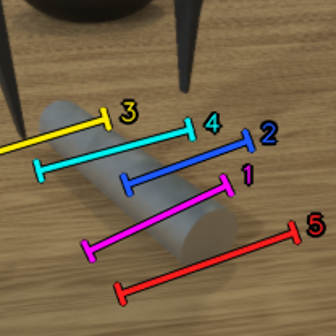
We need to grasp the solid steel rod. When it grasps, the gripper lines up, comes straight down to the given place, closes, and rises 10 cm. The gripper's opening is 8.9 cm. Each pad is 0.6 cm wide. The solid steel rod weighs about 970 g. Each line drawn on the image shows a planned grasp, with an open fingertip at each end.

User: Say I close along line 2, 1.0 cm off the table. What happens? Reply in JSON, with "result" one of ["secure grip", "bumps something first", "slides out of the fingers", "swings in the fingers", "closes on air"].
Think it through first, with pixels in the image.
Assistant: Open fingertips: (126, 184) and (248, 140)
Way in: a finger hits the solid steel rod at (121, 148).
Answer: {"result": "bumps something first"}
